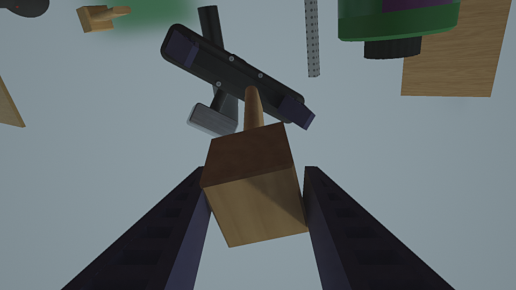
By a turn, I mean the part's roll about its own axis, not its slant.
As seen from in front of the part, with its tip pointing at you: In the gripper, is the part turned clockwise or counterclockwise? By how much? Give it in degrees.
clockwise, 15°
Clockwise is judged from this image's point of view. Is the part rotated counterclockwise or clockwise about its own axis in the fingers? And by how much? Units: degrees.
counterclockwise, 15°
